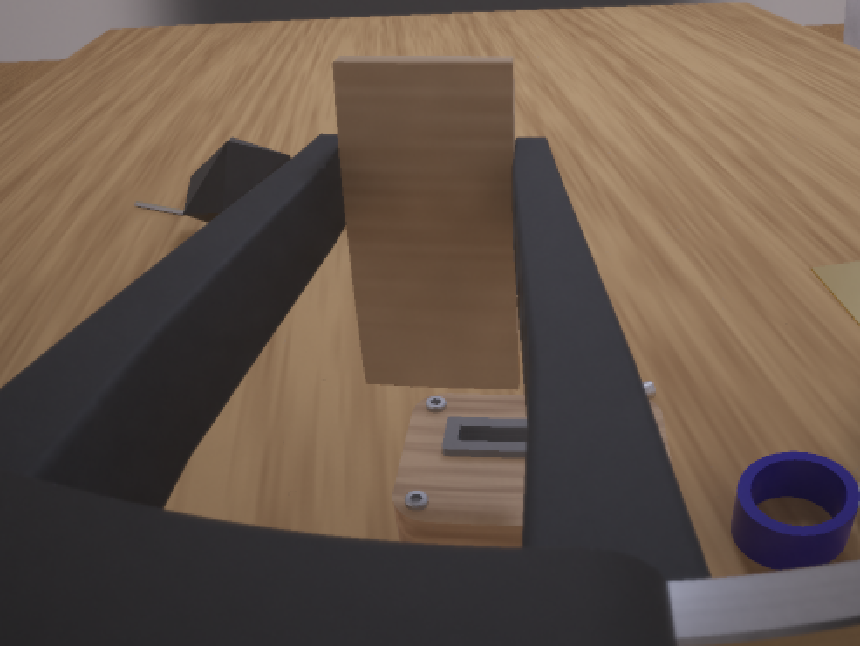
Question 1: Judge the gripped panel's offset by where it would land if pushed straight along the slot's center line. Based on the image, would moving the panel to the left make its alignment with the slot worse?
Yes

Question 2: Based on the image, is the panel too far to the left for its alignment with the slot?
Yes

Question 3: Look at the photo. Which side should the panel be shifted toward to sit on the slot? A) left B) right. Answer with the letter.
B

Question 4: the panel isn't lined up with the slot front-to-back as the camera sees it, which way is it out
forward, toward the camera
